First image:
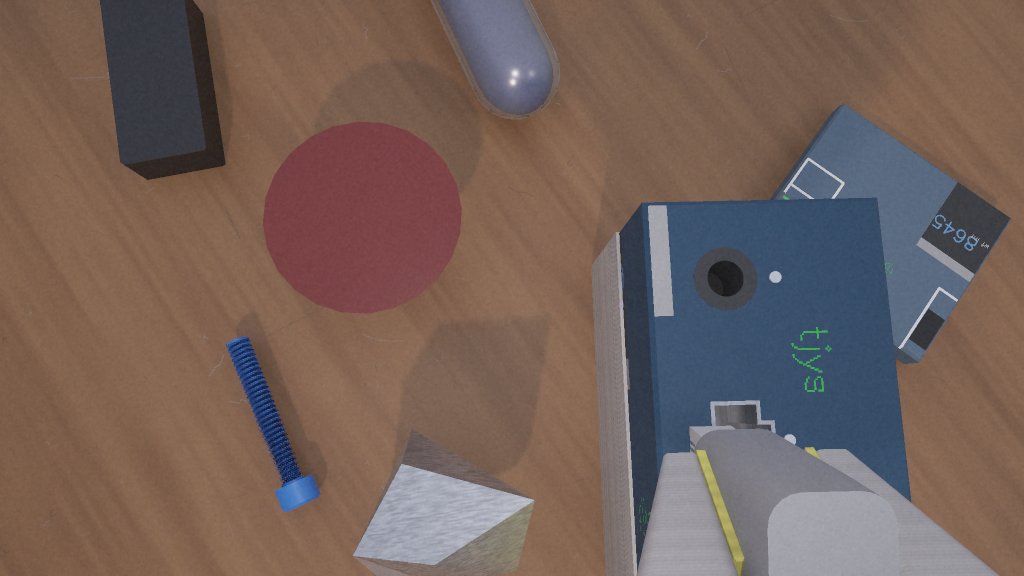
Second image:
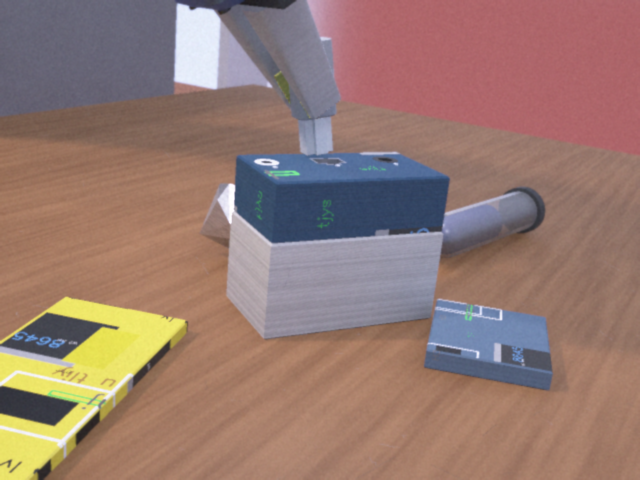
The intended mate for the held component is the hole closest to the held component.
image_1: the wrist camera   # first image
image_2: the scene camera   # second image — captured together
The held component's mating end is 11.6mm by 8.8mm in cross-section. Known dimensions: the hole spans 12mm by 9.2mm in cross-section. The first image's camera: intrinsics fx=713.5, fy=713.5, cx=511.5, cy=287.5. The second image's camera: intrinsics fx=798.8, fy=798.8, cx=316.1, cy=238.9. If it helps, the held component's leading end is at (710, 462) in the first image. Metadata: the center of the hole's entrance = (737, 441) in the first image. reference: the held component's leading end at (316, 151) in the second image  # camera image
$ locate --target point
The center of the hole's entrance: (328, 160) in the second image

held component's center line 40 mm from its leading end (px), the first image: (812, 557)
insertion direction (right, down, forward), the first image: [-0.02, 0.16, 0.99]
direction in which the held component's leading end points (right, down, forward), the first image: [0.01, 0.00, 1.00]
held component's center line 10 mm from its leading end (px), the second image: (315, 128)
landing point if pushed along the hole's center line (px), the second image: (316, 157)
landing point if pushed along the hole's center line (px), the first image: (706, 460)
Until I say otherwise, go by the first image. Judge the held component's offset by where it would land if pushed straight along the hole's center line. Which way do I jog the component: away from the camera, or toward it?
away
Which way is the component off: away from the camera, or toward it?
toward
